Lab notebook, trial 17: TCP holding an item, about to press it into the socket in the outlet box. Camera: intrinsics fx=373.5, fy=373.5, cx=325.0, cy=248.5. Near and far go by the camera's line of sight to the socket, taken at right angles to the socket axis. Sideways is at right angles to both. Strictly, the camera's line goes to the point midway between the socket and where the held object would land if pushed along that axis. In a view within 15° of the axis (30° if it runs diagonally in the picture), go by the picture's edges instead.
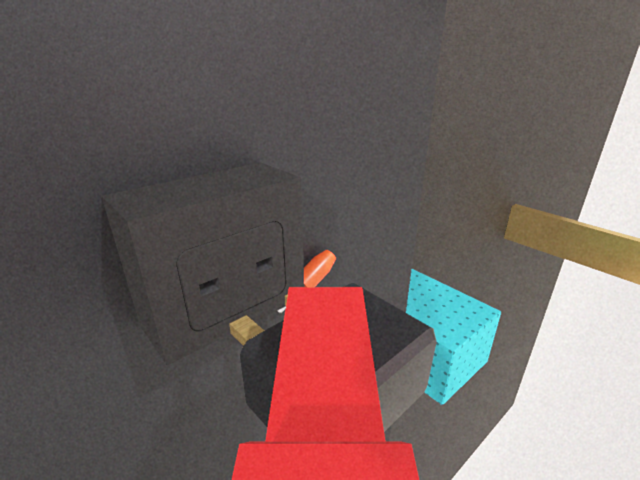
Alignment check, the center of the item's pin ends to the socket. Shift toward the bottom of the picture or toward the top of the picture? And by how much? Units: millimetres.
up, 3.1 mm

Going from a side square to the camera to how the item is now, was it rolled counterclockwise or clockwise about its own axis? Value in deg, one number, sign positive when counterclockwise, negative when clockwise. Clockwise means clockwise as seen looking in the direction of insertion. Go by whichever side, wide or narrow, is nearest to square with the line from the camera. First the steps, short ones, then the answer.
Across its tip, its midline runs from (229, 327) to (297, 292)
Square to the camera, that would run from (238, 343) to (291, 276)
So it's rolled about 35° clockwise
=> -35

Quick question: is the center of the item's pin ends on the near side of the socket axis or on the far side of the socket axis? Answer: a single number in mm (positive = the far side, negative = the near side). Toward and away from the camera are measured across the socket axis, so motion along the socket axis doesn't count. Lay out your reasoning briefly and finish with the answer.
Tip at (265, 309), socket at (238, 275)
Gap along the axis ≈ 14.5 mm
Pushed straight in, it lands at (243, 290)
Its miss has a component of 14.1 px to the far side
Scale that way ≈ 2.1 px/mm
Offset = 14.1 / 2.1 = 6.7 mm
=> +6.7

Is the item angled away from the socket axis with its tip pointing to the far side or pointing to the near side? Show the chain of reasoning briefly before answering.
If it were straight, the item would be seen about 46° from end-on
It's seen about 48° from end-on
Its tail end leans 48 - 46 = 2° to the far side, so its tip points to the near side
=> near side
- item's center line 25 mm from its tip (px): (314, 347)
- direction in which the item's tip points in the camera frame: [-0.69, -0.36, 0.63]
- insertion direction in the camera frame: [-0.66, -0.36, 0.66]
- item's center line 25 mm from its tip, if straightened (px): (312, 347)
